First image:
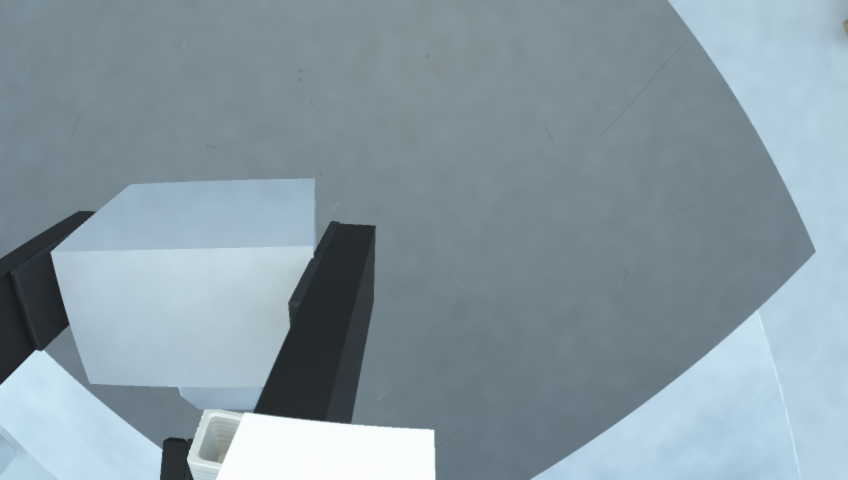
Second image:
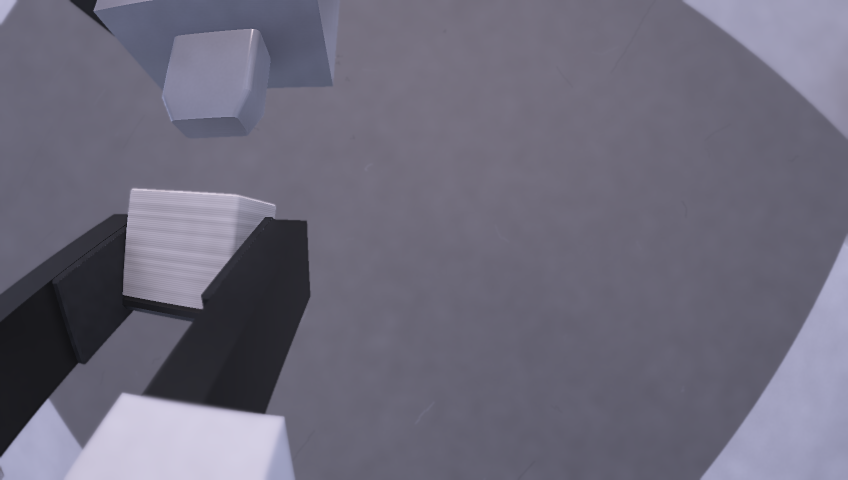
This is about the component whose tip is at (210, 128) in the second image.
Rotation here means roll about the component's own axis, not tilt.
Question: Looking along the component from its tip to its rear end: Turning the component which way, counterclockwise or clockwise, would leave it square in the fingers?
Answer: Counterclockwise

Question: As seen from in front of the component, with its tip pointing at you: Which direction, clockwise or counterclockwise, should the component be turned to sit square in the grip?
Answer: Counterclockwise
